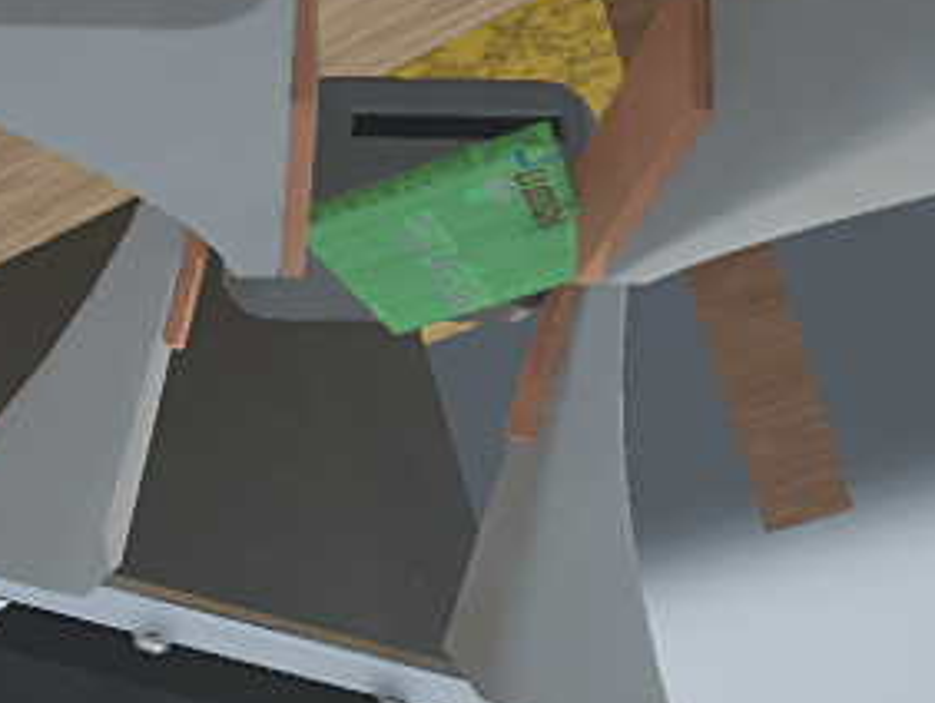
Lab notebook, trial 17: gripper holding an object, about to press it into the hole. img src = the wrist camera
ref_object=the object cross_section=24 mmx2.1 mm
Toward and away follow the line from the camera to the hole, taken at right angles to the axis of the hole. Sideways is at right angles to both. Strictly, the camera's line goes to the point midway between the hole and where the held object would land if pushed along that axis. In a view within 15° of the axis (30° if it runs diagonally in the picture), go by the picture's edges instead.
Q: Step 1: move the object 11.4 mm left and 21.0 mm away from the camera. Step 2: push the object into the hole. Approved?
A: Not yet. Swing the object's back end 21.2° right and 10.0° away from the camera, pivoting on its leading end. Twist it 10.6° clockwise, as seen from its back end. Then make that move, and guide it straight in.

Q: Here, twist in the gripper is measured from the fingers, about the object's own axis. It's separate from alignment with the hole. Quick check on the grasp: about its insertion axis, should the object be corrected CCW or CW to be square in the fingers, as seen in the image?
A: CW

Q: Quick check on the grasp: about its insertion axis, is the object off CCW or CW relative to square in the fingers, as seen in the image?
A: CCW

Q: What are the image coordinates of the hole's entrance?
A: [456, 123]

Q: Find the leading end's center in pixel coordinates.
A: [495, 296]

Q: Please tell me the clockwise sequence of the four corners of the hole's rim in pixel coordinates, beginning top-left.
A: [352, 110], [560, 114], [561, 137], [352, 133]

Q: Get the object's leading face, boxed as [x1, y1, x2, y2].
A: [392, 253, 605, 335]

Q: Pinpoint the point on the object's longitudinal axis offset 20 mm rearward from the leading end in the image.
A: [450, 229]

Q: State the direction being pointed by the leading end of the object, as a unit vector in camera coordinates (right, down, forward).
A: [0.39, 0.11, 0.91]
